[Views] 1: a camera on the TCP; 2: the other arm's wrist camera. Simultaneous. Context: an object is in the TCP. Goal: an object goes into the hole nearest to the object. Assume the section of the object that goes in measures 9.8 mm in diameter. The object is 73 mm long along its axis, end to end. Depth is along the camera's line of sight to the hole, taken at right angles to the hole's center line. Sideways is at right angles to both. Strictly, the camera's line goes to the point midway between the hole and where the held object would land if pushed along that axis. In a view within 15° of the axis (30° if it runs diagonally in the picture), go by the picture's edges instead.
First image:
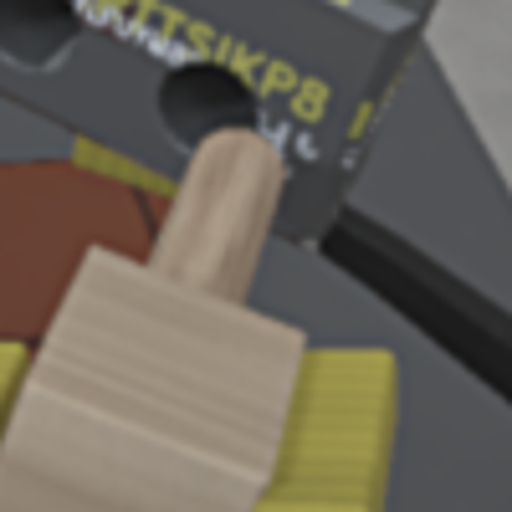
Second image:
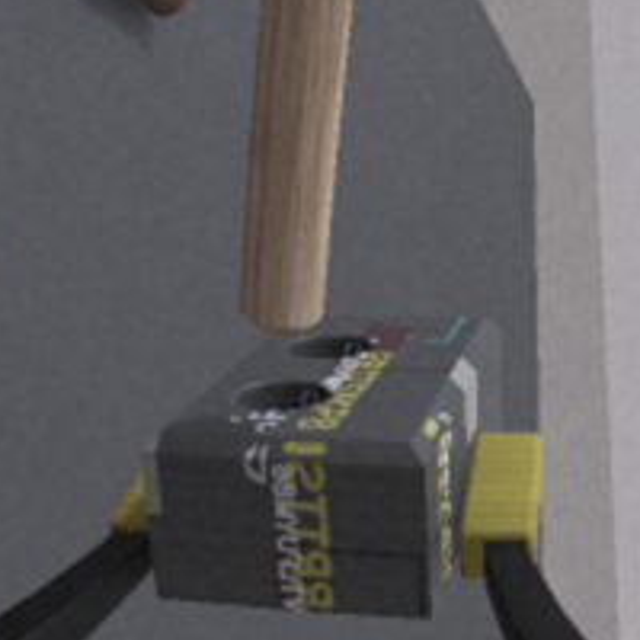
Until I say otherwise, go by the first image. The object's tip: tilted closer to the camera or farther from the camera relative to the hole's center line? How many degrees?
10° farther
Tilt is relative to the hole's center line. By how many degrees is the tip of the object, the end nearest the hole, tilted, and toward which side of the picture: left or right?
6° to the left
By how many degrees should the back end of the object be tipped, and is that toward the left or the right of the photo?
6°, toward the left.
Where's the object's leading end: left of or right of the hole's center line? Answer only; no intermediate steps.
right
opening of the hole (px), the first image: [207, 110]
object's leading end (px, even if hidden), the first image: [239, 166]
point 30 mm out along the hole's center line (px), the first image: [108, 238]
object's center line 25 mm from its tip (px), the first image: [203, 265]
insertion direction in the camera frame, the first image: [0.18, -0.37, 0.91]
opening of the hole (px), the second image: [283, 394]
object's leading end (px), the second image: [280, 323]
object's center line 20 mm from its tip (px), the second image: [291, 159]
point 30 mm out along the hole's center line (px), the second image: [272, 153]
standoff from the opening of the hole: 11.0 mm
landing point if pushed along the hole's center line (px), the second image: [285, 413]
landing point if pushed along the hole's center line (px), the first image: [271, 122]
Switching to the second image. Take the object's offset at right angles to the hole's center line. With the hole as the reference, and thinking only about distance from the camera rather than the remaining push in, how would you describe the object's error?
Closer to the camera than the target
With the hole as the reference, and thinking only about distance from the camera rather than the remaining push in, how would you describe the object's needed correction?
Further from the camera
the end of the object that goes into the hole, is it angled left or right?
left
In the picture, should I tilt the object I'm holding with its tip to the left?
No
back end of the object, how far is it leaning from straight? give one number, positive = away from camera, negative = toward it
-10°
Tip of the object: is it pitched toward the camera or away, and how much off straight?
Away, 10°
